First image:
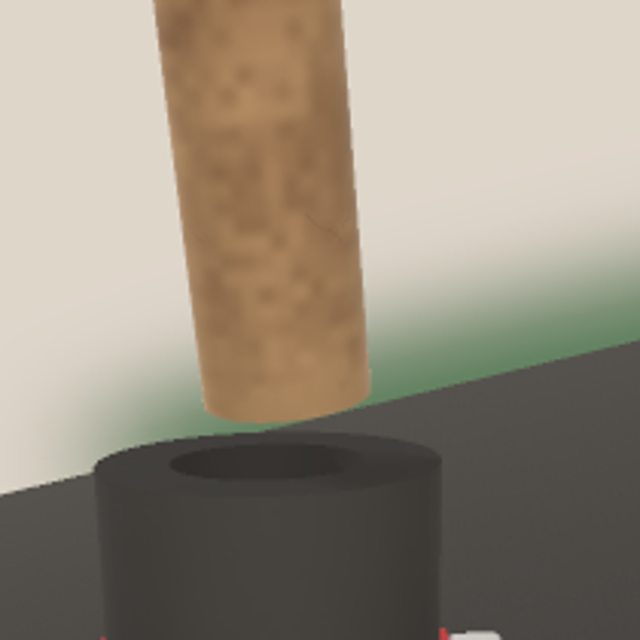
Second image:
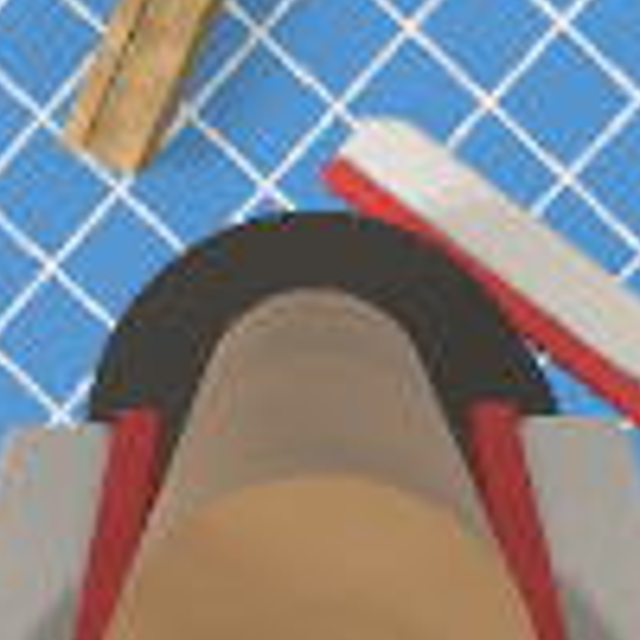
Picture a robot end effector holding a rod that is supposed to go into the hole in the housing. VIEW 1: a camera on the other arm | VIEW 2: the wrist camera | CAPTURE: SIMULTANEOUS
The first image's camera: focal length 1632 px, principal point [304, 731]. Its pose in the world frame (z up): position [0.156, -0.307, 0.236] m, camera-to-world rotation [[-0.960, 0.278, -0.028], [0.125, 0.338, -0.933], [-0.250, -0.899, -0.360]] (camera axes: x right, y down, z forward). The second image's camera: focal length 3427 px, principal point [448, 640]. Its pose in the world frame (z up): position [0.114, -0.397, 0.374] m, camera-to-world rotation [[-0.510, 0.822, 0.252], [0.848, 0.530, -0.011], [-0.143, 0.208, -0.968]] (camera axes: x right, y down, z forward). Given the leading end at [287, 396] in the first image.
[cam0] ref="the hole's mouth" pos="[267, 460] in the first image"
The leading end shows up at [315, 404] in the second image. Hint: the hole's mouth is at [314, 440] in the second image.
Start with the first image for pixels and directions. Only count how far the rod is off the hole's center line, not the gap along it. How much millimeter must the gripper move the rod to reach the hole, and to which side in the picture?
1.4 mm to the left

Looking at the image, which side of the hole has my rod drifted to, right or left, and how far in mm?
Right, 1.4 mm

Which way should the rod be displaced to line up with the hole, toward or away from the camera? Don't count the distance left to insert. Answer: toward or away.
toward

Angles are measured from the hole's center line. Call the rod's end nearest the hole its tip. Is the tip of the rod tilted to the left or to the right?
The tip is tilted to the right.

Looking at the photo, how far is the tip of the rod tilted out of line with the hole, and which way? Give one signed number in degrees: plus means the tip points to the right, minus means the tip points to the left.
4°

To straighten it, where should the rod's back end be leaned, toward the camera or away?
It should be leaned away from the camera.
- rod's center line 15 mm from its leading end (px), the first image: [262, 147]
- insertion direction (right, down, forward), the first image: [0.02, 0.94, 0.34]
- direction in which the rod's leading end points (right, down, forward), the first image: [0.09, 0.88, 0.47]
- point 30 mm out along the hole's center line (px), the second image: [265, 406]
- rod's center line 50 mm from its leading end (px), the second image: [318, 541]
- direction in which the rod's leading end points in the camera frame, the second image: [-0.04, -0.16, 0.99]
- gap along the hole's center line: 3.9 mm
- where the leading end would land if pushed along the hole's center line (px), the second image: [320, 409]
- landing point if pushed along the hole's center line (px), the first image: [289, 458]

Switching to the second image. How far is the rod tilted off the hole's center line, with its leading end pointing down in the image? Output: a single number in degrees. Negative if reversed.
-8

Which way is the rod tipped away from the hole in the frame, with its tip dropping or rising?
rising
